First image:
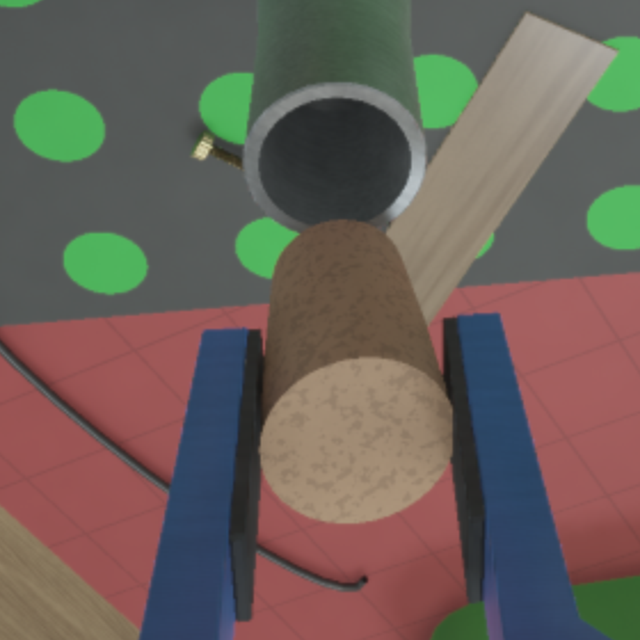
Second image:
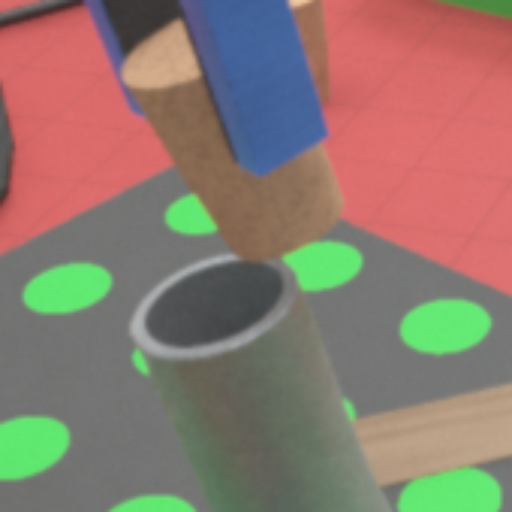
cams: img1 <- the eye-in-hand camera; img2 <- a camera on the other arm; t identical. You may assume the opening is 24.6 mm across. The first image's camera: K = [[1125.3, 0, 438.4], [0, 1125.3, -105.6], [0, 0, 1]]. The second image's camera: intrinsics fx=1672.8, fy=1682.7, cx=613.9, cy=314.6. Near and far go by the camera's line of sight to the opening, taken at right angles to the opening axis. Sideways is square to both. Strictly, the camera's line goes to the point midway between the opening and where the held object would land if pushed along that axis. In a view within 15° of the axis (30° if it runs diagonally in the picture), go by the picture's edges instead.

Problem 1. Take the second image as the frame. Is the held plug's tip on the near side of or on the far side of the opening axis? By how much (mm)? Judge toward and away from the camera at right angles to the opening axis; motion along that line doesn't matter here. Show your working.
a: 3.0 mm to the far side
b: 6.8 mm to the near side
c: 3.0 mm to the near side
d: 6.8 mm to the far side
The second image: tip at (287, 222), opening at (214, 302)
The first image: tip at (338, 278), opening at (335, 164)
Let g be the gap along the axis, d the offset away from the second image's camera, and s the offset to the right in the second image
s ≈ 16.4 mm
In the second image it looks 8.2 mm out along the axis: 0.85 g + 0.52 d - 0.02 s = 8.2
In the first image it looks 0.3 mm across the axis (right is positive): 0.93 d - 0.37 s = 0.3
Solving: g = 5.8 mm, d = 6.8 mm
Answer: d

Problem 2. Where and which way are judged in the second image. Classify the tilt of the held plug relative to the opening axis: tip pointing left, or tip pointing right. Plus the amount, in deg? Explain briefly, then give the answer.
Tip at (287, 222)
10 mm back along its center line: (263, 176)
If it were straight, that would be at (269, 174)
The difference has a component of 6.3 px left
At about 5.91 px/mm, that's 6.3 / 5.91 = 1.1 mm
Its tail end leans asin(1.1 / 10) = 6° that way, so its tip points right
Answer: Right, 6°
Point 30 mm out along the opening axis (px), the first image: (336, 289)
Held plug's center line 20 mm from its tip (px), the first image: (348, 359)
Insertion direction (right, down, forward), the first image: [-0.09, -0.35, 0.93]
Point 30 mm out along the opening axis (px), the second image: (153, 154)
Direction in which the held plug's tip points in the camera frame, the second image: [0.30, 0.76, 0.58]
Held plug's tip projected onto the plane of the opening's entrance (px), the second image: (296, 249)
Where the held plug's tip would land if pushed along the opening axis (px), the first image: (338, 255)

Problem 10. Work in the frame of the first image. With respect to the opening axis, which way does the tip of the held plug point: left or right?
Left

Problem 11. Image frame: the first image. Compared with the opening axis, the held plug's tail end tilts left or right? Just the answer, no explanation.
Right

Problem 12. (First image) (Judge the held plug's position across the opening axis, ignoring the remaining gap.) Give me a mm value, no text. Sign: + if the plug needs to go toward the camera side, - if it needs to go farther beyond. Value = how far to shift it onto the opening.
17.8

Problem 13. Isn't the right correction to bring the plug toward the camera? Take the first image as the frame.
Yes
